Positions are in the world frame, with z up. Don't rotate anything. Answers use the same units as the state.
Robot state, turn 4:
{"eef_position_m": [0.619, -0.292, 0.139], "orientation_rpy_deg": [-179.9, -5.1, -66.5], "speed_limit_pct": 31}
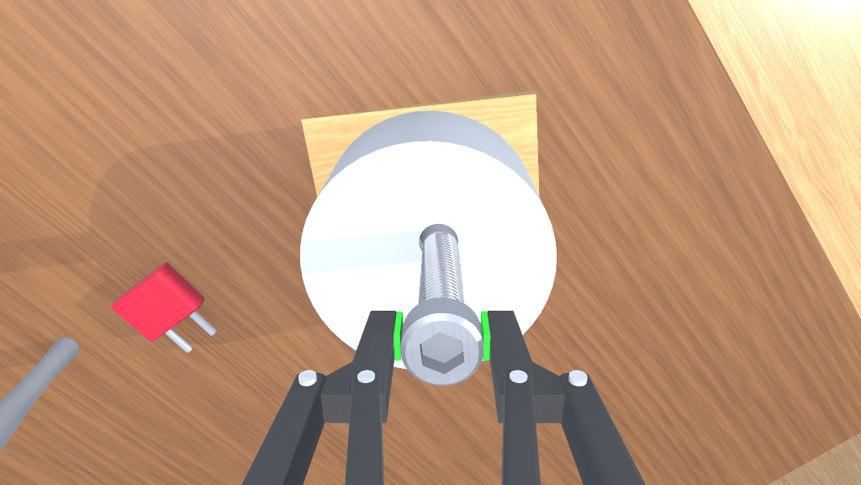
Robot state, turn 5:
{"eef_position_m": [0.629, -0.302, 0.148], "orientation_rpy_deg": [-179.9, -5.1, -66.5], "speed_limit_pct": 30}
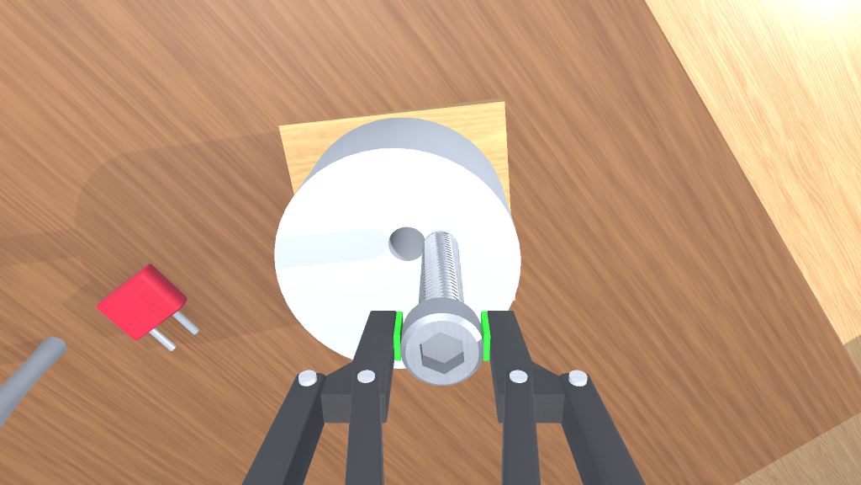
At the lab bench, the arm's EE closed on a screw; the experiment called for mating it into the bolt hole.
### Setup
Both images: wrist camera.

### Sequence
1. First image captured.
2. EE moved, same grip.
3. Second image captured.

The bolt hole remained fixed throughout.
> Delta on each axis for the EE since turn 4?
[0.010, -0.010, 0.009]

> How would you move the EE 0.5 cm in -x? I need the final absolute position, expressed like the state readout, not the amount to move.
[0.624, -0.302, 0.148]

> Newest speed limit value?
30%
